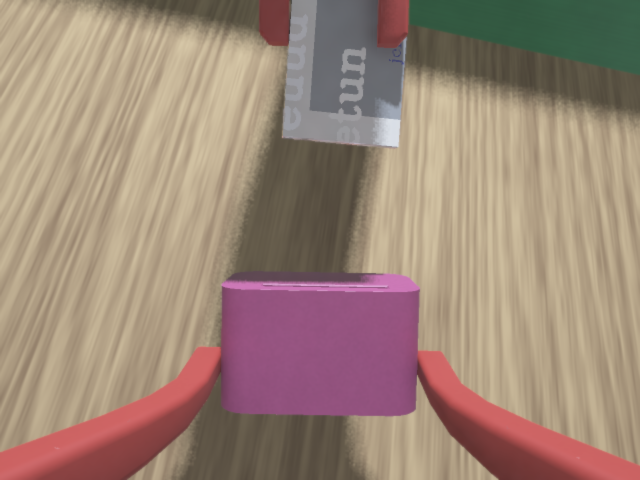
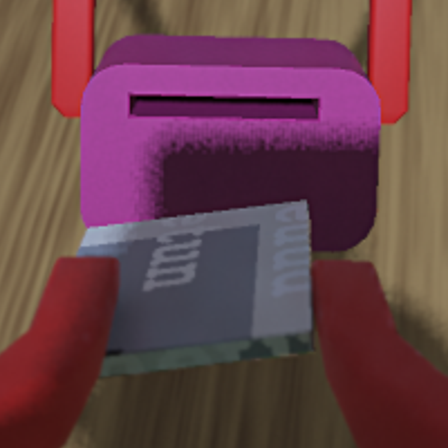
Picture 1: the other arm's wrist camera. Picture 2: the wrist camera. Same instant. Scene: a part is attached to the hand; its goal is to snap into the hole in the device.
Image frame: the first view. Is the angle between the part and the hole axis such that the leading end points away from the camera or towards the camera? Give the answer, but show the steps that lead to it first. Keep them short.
Leading end at [340, 143]
20 mm back along its center line: [347, 44]
If it were straight, that would be at [342, 42]
The difference has a component of 1.4 px away from the camera
At about 1.33 px/mm, that's 1.4 / 1.33 = 1.1 mm
Its back end leans asin(1.1 / 20) = 3° that way, so its leading end points towards the camera
Final answer: towards
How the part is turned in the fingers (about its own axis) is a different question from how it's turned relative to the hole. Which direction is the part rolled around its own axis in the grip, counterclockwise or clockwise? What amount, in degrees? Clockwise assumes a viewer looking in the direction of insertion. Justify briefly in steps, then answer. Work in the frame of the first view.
Across its leading end, its midline runs from [282, 137] to [396, 148]
Square in the fingers, that would run from [282, 138] to [398, 147]
So it's rolled about 10° counterclockwise
Final answer: counterclockwise, 10°
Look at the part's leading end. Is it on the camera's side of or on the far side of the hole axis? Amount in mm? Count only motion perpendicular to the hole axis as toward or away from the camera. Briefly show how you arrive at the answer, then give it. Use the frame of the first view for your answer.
The first view: leading end at [340, 143], hole at [325, 285]
The second view: leading end at [198, 222], hole at [224, 107]
Let g be the gap along the axis, d the offset away from the first view's camera, and s the offset to the right in the first view
s ≈ 2.5 mm
In the first view it looks 29.2 mm out along the axis: 0.99 g + 0.16 d = 29.2
In the second view it looks 12.4 mm out along the axis: 0.22 g + 0.98 d - 0.04 s = 12.4
Solving: g = 28.5 mm, d = 6.4 mm
Final answer: far side, 6.4 mm
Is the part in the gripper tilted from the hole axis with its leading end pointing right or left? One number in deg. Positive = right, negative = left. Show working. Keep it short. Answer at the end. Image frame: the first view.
Leading end at [340, 143]
20 mm back along its center line: [347, 44]
If it were straight, that would be at [342, 42]
The difference has a component of 5.1 px right
At about 4.93 px/mm, that's 5.1 / 4.93 = 1.0 mm
Its back end leans asin(1.0 / 20) = 3° that way, so its leading end points left
Final answer: -3
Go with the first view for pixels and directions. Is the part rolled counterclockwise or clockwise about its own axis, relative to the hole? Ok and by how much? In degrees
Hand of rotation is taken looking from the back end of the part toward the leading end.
counterclockwise, 10°
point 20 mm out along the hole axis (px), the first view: [326, 184]
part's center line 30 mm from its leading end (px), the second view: [172, 348]
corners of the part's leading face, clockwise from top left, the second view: [88, 227], [306, 199], [309, 217], [91, 245]
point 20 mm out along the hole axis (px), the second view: [224, 145]
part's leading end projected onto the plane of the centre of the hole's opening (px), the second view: [202, 155]
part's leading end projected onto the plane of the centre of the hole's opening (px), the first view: [337, 281]
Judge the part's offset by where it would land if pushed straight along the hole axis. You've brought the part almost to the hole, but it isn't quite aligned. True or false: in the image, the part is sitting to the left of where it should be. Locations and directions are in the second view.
True
